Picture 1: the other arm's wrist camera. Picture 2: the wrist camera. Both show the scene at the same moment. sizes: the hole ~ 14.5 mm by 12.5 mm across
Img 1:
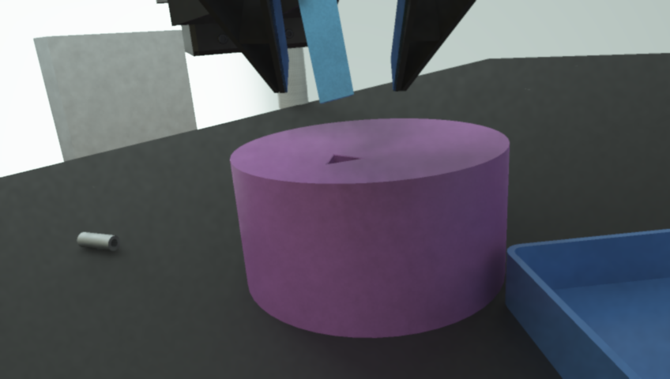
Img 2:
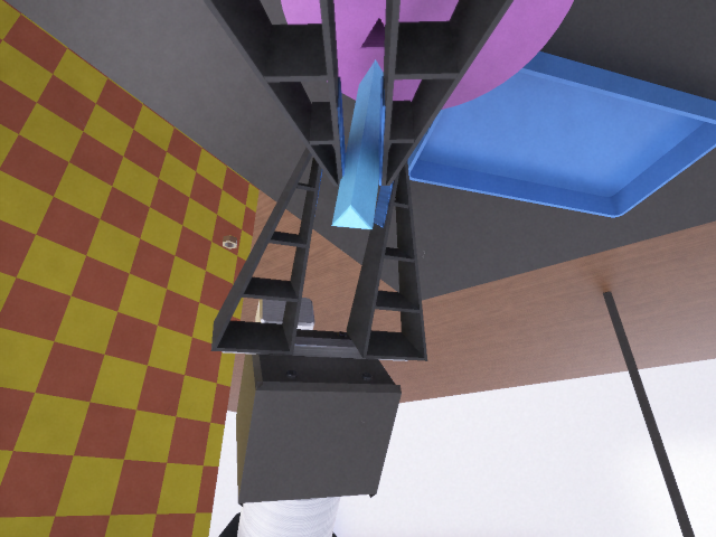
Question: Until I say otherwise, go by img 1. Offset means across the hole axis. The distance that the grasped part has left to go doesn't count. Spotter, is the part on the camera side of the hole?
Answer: Yes
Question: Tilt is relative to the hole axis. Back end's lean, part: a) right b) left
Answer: b
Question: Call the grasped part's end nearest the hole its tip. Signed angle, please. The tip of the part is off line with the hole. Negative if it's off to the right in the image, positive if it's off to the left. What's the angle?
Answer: -7.1°
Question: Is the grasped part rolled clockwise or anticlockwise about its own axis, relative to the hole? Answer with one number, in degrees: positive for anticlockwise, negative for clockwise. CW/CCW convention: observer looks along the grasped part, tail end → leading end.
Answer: +1.0
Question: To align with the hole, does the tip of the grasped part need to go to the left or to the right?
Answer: Right
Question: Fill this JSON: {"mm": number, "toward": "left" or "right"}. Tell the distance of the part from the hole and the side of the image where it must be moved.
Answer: {"mm": 1.2, "toward": "right"}
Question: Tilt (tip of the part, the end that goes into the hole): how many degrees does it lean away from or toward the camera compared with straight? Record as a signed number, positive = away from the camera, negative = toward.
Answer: 2.4°
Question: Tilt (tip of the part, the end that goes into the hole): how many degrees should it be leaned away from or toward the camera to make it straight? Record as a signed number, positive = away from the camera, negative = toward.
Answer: -2.4°
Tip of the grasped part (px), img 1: x=333, y=98
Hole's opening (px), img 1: x=341, y=158
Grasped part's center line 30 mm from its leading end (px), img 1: x=316, y=10
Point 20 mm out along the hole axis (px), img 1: x=337, y=105
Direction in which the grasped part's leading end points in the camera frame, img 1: [0.20, 0.92, 0.34]
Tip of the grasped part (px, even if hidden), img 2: x=375, y=76
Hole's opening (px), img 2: x=378, y=38
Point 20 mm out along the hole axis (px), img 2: x=380, y=68
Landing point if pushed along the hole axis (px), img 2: x=374, y=42
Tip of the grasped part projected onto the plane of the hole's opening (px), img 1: x=338, y=160
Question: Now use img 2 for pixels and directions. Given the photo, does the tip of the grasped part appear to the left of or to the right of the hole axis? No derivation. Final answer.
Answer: Left
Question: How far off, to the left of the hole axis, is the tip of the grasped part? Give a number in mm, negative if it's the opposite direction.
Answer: +2.0
